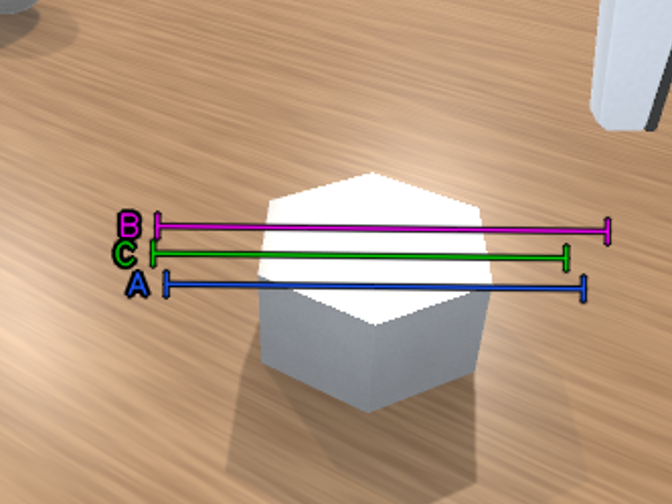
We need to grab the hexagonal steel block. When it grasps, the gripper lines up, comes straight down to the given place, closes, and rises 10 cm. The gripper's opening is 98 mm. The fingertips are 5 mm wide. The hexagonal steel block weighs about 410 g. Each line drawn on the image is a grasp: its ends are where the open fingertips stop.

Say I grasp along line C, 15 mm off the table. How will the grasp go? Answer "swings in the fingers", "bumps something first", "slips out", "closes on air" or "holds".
holds
